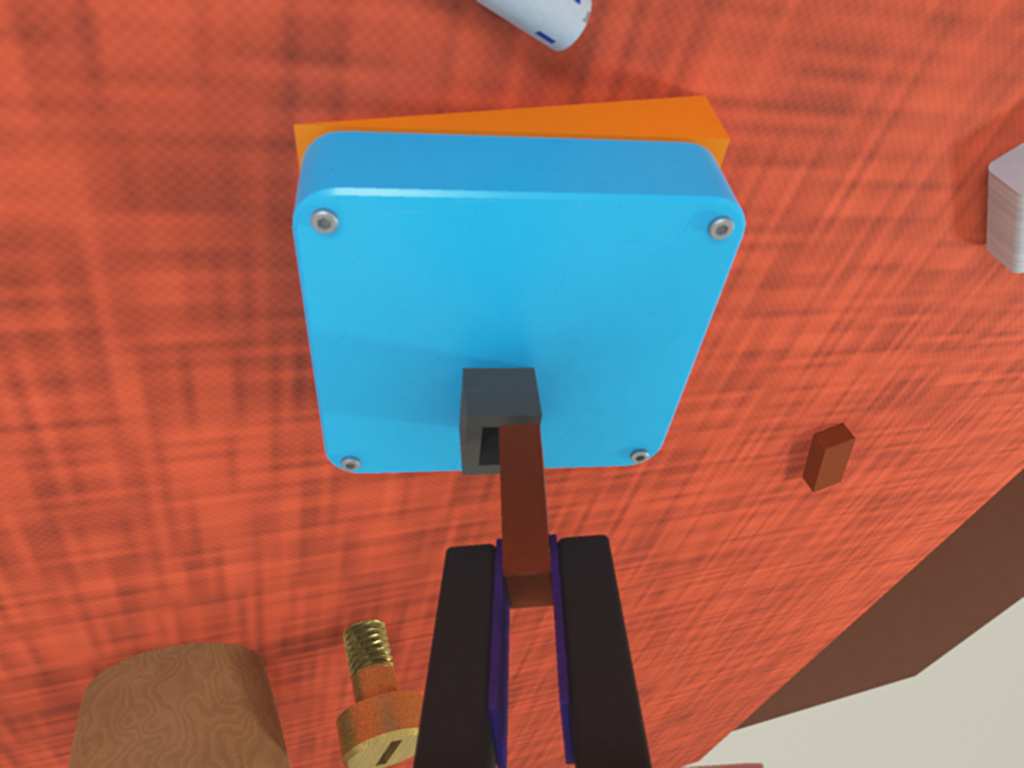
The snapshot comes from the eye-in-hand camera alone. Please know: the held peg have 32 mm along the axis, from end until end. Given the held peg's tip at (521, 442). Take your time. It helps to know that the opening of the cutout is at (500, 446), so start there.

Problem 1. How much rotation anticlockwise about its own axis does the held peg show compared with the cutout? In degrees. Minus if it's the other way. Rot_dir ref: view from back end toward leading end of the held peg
11

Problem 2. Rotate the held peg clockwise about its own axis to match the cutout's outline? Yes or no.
Yes

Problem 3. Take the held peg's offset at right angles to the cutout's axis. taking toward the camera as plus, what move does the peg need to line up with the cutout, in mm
-4.4 mm

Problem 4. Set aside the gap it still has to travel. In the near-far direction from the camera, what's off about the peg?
It's too near the camera.

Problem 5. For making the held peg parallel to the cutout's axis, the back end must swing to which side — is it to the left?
No

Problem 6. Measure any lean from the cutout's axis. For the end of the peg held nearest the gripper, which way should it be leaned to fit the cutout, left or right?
right

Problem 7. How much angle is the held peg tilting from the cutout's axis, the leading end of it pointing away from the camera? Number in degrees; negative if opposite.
1

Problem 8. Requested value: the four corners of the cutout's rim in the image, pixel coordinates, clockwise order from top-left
(482, 427), (524, 426), (517, 464), (478, 465)

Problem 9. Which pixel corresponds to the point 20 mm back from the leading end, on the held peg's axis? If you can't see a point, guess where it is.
(526, 530)

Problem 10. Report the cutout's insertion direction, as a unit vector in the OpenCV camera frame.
[-0.10, -0.74, 0.67]

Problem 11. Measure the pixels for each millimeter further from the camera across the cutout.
3.0

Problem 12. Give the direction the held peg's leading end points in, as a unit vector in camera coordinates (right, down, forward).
[-0.03, -0.73, 0.68]

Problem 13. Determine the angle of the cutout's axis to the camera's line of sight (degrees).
53

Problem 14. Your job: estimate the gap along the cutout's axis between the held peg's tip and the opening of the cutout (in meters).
0.0030

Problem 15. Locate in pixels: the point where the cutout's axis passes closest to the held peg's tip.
(502, 458)

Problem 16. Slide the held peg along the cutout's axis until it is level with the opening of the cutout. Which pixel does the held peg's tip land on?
(520, 430)
